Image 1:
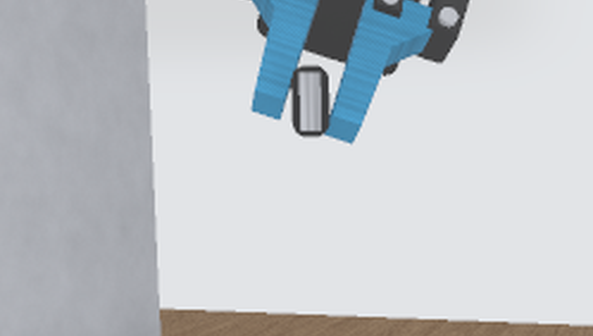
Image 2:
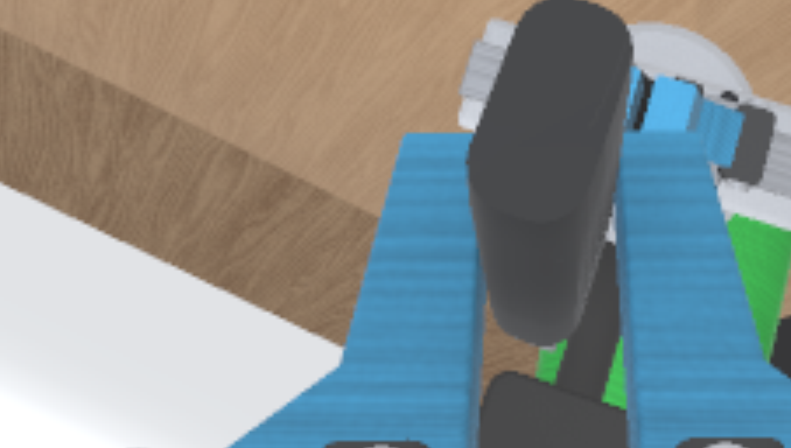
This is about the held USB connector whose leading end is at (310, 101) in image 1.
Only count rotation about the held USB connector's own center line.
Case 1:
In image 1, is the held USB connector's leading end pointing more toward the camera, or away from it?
toward
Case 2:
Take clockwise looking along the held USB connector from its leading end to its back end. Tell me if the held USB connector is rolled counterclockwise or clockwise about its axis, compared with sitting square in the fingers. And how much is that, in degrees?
counterclockwise, 19°
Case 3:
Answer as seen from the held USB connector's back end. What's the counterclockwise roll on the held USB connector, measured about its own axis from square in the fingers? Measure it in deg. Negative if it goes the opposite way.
-19
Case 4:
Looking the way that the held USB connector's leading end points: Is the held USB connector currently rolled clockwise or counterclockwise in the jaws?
clockwise
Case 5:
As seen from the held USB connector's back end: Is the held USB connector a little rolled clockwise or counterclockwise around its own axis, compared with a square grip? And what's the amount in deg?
clockwise, 19°
